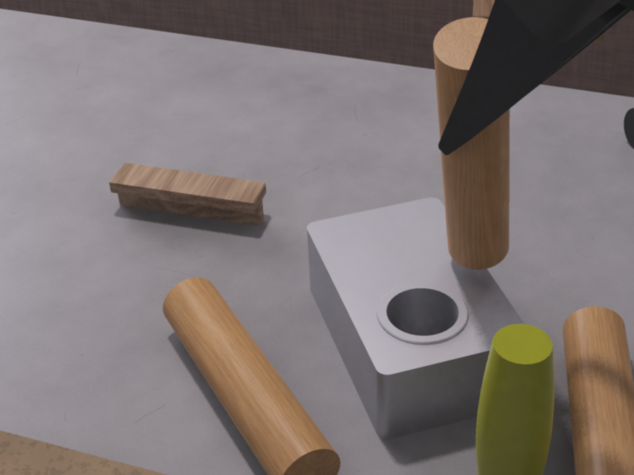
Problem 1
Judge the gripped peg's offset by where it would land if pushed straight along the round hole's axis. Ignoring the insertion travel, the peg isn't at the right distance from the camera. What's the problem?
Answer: It's too far from the camera.
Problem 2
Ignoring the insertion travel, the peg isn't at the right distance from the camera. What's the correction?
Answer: Bring it closer to the camera.
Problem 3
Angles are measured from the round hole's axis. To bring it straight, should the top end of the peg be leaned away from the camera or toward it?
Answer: Lean it 16 degrees away from the camera.
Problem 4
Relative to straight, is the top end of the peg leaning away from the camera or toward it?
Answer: It leans 16 degrees toward the camera.
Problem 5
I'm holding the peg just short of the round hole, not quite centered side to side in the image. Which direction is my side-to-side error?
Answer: Rightward.
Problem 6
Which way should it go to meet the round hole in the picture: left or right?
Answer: Left
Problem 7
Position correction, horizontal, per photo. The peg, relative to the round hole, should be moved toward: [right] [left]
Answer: Left
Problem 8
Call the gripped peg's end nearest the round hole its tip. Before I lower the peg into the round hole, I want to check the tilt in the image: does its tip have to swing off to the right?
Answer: No
